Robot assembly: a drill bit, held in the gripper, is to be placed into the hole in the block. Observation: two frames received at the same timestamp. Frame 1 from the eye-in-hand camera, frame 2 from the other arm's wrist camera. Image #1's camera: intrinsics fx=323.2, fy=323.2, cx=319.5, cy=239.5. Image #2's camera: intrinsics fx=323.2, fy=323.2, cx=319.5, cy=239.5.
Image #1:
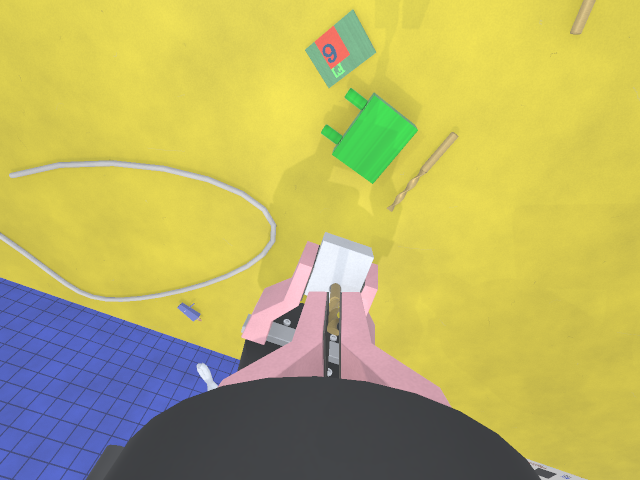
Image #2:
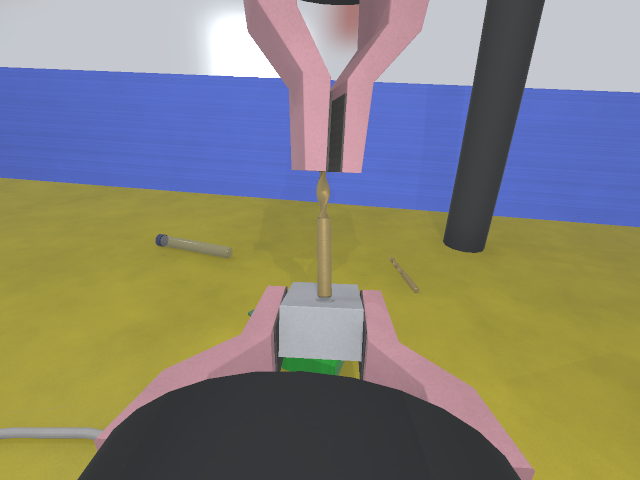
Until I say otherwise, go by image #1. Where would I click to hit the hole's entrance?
x=335, y=289
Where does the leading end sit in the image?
x=335, y=287
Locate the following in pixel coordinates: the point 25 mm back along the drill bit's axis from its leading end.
x=335, y=300
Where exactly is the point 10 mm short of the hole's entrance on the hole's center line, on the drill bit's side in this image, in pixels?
x=334, y=298
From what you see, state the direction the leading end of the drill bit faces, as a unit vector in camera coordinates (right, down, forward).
[0.06, -0.09, 0.99]
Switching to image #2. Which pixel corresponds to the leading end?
x=324, y=297
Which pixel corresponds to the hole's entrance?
x=325, y=299
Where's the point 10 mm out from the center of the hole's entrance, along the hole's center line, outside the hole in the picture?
x=326, y=271
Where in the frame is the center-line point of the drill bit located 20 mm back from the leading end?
x=323, y=240
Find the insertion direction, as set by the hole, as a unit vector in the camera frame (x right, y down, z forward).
[-0.03, 0.99, 0.12]
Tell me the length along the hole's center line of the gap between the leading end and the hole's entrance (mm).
0.5
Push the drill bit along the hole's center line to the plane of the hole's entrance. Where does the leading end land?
x=324, y=298
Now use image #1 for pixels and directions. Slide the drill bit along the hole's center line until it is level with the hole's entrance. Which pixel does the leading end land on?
x=335, y=287
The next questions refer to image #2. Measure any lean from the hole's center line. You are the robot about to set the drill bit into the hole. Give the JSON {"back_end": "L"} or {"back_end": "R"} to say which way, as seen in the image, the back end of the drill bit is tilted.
{"back_end": "L"}
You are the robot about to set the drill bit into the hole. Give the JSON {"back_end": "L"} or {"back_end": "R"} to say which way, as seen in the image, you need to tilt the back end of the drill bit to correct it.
{"back_end": "R"}
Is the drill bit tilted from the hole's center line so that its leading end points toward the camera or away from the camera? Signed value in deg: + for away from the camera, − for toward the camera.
-10.8
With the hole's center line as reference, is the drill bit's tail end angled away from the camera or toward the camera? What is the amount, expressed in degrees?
10.8° away
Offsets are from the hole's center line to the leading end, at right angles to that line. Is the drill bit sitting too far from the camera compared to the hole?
Yes
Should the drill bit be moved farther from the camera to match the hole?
No
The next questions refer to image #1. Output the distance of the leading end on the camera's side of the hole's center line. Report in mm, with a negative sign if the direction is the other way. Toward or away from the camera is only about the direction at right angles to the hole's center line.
1.3
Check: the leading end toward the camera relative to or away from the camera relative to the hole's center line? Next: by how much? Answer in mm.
1.3 mm toward
